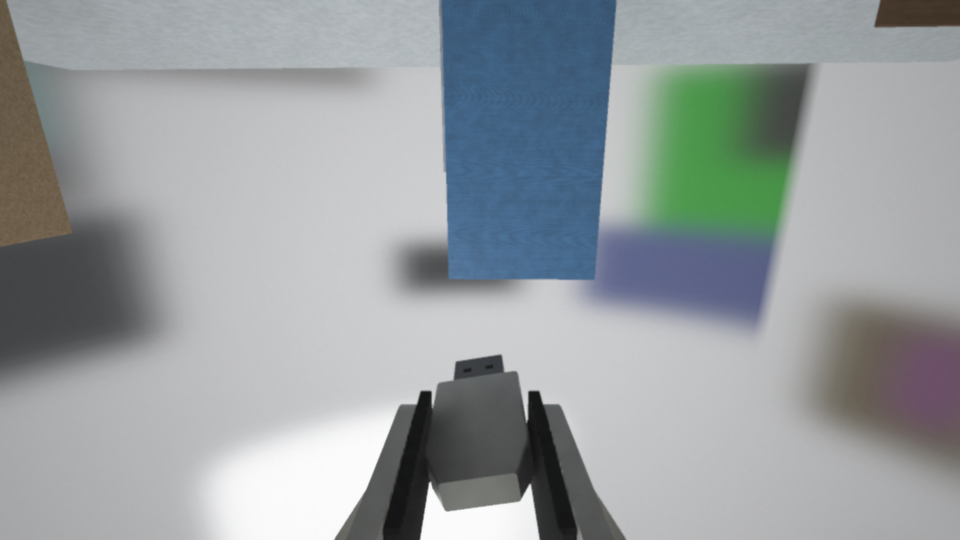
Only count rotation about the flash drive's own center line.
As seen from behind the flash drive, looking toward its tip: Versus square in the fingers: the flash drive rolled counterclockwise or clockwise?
Counterclockwise
